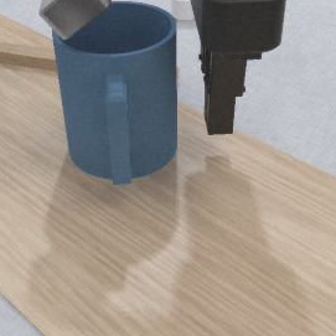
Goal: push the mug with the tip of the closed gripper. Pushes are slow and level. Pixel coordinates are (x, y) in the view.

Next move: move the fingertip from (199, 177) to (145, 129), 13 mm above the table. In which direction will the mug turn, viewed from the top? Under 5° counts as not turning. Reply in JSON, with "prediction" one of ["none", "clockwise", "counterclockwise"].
{"prediction": "counterclockwise"}
